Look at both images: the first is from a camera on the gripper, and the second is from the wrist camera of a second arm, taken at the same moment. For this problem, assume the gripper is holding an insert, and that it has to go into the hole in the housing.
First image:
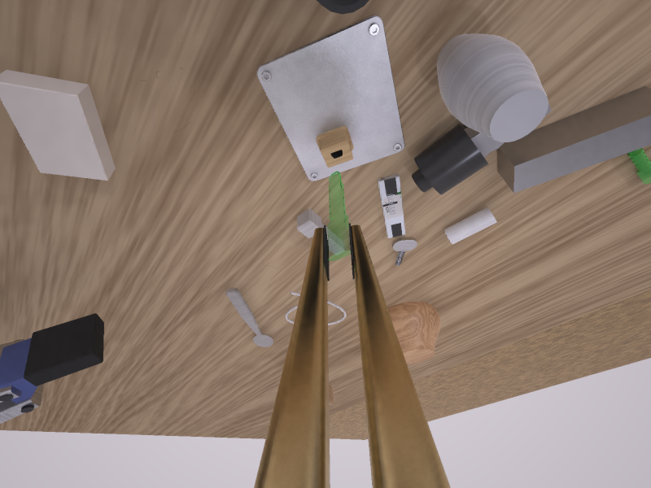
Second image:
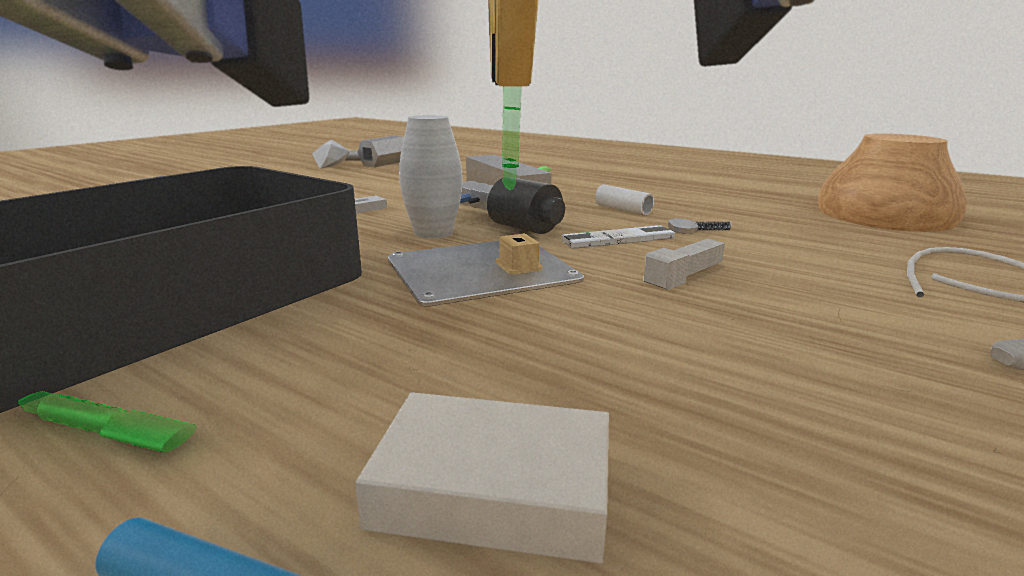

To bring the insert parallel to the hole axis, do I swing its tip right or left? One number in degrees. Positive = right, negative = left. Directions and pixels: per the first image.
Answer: -4
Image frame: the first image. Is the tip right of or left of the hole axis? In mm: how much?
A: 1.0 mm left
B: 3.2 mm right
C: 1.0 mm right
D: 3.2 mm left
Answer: D
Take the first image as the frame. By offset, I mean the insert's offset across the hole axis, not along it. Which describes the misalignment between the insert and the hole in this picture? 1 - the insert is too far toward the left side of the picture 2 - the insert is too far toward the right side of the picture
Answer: 1
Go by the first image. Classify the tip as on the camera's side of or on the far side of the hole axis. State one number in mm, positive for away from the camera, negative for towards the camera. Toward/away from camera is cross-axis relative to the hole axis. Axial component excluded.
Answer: -5.9
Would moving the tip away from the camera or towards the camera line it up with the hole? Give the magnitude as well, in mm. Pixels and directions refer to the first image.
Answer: Away, 5.9 mm
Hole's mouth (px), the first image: (337, 154)
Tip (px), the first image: (335, 173)
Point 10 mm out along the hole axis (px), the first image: (338, 163)
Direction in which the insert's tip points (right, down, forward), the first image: [-0.01, -0.76, 0.65]
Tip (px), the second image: (509, 188)
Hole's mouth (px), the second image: (519, 239)
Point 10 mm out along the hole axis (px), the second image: (519, 221)
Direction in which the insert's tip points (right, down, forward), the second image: [-0.02, 0.90, 0.44]
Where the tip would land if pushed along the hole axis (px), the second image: (509, 242)
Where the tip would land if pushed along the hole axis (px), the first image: (330, 147)
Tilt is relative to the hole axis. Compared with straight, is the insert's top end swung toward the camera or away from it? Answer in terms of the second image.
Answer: The top end is swung toward the camera.
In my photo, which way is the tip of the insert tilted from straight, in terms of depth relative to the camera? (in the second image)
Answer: Away from the camera
